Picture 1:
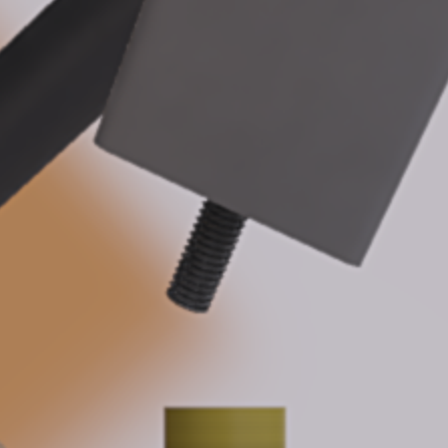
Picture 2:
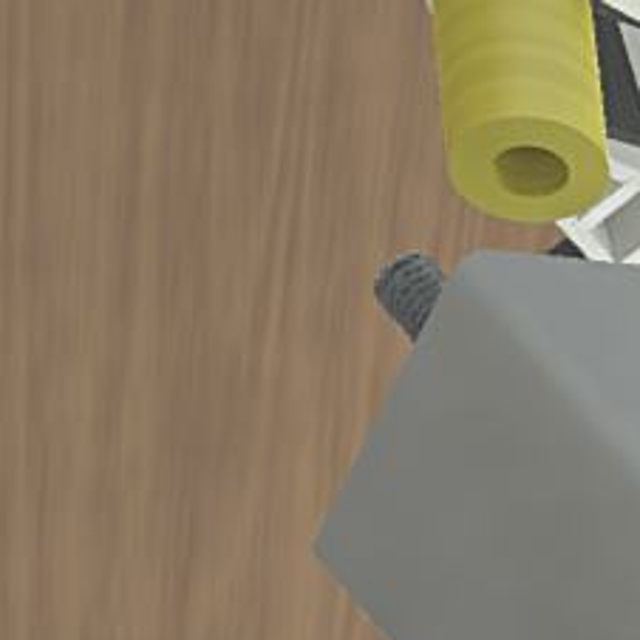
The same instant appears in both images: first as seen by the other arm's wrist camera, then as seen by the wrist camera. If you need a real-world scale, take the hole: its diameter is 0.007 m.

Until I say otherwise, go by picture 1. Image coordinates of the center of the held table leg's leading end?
(186, 302)

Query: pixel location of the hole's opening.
(225, 407)

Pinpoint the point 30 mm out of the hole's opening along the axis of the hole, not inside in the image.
(225, 137)

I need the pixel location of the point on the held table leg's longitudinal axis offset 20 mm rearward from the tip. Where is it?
(251, 147)

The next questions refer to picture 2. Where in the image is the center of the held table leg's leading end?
(401, 277)

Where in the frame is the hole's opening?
(530, 172)

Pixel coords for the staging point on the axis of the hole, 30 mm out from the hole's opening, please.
(563, 474)

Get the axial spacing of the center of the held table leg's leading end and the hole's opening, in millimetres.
13.0

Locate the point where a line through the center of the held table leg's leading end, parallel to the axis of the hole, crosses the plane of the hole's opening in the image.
(389, 143)

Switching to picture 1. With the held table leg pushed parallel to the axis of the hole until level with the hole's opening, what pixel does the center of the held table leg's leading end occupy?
(187, 407)

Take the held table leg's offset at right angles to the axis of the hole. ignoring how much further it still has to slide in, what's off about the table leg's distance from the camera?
it's too far

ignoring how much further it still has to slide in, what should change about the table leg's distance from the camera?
make it closer

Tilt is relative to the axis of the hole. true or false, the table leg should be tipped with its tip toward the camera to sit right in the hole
true

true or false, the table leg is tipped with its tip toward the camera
false
